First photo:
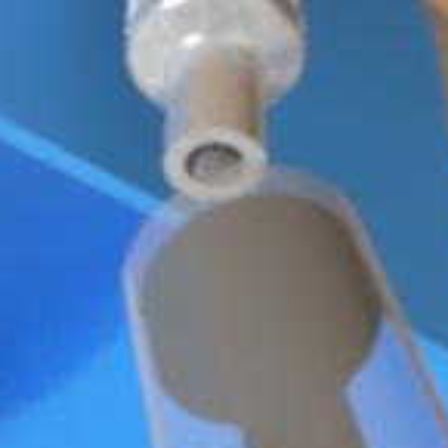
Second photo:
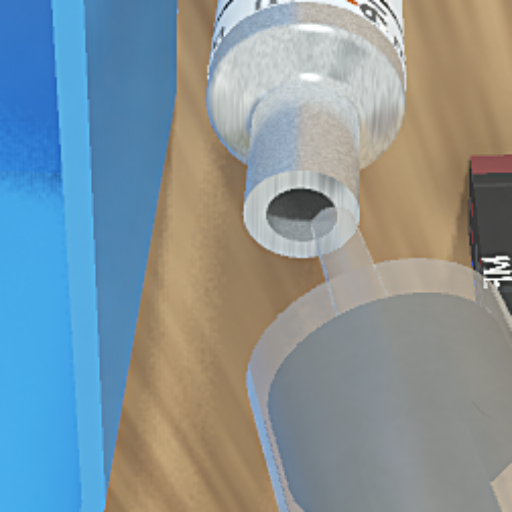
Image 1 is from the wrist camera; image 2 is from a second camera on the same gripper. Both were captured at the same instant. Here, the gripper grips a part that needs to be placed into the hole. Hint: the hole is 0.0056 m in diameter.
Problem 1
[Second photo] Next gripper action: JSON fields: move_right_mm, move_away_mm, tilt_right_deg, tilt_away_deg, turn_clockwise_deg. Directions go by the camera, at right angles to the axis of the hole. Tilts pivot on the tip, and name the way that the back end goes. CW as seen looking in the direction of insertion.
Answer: {"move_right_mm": -2.4, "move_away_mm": 2.0, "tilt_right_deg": -15, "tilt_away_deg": -3, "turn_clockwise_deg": 0}
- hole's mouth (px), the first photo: (215, 164)
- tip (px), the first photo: (213, 165)
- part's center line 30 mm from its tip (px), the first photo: (296, 419)
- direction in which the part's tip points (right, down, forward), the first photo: [-0.27, -0.45, 0.85]
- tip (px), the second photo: (332, 222)
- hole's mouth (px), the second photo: (301, 215)
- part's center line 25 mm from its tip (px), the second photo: (427, 484)
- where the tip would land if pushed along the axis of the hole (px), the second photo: (332, 197)
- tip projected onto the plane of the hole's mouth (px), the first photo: (213, 140)

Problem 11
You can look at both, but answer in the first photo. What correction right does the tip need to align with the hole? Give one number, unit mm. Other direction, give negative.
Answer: 0.2
